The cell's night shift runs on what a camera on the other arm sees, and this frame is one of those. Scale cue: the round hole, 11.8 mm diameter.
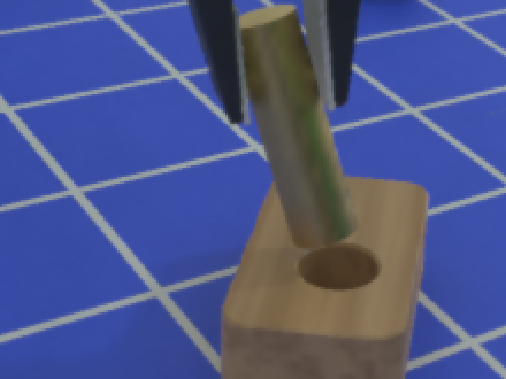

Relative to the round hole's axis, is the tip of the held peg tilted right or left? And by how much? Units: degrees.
Right, 18°
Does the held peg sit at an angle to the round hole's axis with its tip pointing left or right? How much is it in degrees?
Right, 18°
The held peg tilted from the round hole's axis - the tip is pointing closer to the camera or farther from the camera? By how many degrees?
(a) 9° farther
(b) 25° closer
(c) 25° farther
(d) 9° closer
d
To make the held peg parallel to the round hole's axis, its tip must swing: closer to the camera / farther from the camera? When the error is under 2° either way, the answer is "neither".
Farther
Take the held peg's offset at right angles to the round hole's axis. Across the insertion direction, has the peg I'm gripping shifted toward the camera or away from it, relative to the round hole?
It has shifted away from the camera.
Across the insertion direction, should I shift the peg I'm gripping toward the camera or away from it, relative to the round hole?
I should shift it toward the camera.
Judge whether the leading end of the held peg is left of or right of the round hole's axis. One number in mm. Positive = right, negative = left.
-2
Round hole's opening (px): (338,265)
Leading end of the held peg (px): (325,232)
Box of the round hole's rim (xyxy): [297, 243, 378, 288]
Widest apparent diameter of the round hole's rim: 81 px
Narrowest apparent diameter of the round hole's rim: 44 px
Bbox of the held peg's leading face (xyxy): [293, 217, 358, 249]
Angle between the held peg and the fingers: 11°
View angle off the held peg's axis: 68°
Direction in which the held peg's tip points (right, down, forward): [0.22, 0.93, 0.30]
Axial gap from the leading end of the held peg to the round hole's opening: 5 mm
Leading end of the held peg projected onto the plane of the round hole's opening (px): (324,258)
